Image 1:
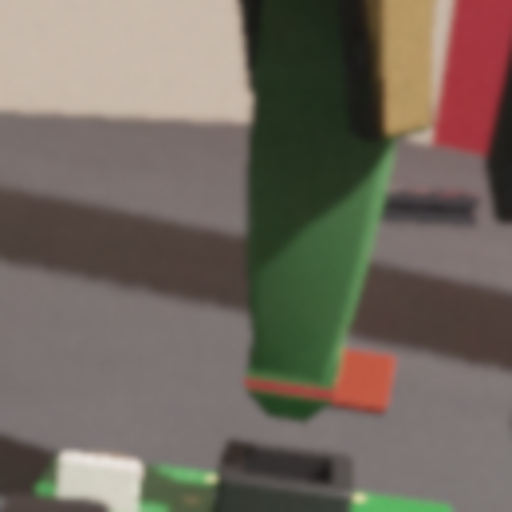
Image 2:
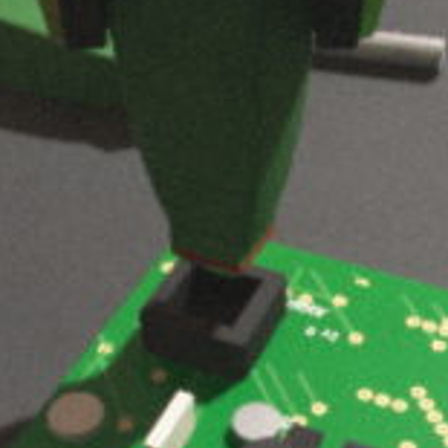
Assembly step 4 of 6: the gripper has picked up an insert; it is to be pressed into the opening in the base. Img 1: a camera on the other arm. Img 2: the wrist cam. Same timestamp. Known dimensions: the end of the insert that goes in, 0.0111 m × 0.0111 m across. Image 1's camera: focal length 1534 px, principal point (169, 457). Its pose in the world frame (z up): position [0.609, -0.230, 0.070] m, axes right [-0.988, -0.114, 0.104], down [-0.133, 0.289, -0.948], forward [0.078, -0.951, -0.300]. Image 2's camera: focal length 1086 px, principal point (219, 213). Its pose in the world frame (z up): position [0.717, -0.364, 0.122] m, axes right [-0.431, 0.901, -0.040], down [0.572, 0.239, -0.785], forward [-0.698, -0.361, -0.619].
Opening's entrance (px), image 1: (287, 465)
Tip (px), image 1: (288, 415)
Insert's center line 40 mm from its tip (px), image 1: (331, 93)
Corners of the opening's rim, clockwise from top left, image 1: (246, 446), (333, 458), (331, 484), (239, 472)
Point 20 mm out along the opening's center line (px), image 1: (307, 314)
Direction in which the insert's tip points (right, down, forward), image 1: [-0.10, 0.95, 0.30]
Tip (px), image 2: (225, 263)
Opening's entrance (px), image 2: (213, 292)
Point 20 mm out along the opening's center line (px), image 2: (207, 187)
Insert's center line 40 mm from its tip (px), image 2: (213, 16)
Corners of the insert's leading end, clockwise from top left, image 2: (218, 249), (247, 258), (232, 277), (202, 268)
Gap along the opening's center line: 7.4 mm
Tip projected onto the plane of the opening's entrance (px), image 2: (227, 300)
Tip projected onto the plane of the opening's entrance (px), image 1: (281, 470)
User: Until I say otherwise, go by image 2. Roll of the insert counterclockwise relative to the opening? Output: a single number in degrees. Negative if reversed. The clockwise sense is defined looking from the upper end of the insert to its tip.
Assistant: -3
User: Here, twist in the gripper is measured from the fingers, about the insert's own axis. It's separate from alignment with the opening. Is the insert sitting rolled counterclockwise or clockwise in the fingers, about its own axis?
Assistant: Clockwise
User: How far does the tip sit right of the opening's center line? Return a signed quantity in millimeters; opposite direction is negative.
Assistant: 2.0
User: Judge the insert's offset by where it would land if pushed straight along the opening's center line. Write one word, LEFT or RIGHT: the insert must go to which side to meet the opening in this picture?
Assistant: LEFT
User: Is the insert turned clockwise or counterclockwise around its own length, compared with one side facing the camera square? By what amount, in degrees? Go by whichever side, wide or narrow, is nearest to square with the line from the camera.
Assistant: Clockwise, 30°
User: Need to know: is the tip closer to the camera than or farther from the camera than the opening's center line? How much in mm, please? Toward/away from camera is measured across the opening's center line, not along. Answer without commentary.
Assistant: Closer, 1.8 mm
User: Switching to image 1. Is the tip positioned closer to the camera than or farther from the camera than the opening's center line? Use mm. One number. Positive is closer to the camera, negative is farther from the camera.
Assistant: 2.6
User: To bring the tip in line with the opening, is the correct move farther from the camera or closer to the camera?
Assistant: Farther
